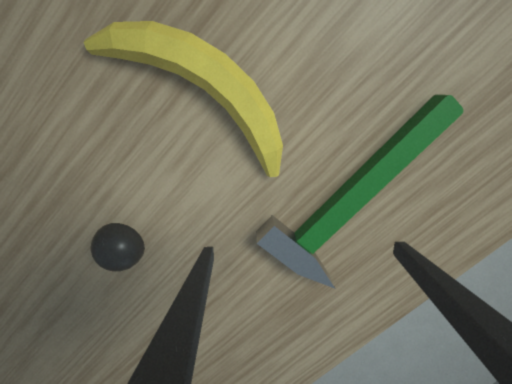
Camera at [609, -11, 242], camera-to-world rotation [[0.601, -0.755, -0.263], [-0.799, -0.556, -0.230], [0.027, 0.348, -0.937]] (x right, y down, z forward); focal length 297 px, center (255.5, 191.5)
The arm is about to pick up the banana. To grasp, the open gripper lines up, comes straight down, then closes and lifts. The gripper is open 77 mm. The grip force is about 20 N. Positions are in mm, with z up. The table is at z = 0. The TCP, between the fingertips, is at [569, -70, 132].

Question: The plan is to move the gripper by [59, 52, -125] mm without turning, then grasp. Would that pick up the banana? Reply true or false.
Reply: false

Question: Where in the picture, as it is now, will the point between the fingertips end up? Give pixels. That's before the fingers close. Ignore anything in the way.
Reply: [271, 64]

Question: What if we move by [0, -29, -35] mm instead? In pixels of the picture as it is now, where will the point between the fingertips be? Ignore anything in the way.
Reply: [332, 243]

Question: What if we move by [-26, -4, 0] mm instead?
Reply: [274, 295]

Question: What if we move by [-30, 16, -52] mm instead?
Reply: [237, 225]

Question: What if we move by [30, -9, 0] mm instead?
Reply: [368, 209]
